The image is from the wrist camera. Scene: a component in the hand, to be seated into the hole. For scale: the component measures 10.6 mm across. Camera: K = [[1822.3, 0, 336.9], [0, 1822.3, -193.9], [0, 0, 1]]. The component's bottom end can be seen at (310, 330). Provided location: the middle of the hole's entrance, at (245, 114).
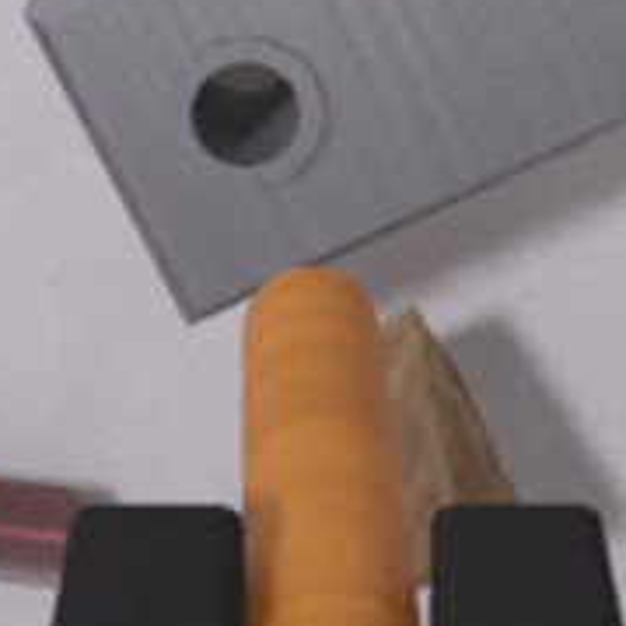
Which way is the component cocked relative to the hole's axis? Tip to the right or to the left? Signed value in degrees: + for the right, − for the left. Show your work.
Tip at (310, 330)
30 mm back along its center line: (327, 571)
If it were straight, that would be at (322, 552)
The difference has a component of 4.2 px to the right
At about 16.33 px/mm, that's 4.2 / 16.33 = 0.3 mm
Its back end leans asin(0.3 / 30) = 1° that way, so its tip points to the left
=> -1
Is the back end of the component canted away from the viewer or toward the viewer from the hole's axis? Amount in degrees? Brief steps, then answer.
If it were straight, the component would be seen about 26° from end-on
It's seen about 28° from end-on
Its back end leans 28 - 26 = 2° away from the viewer, so its tip points toward the viewer
=> away, 2°
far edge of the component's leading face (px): (310, 392)
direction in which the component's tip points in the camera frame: [-0.05, -0.21, 0.98]
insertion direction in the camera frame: [-0.04, -0.17, 0.98]
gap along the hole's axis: 50.4 mm
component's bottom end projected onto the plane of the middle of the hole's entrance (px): (298, 112)
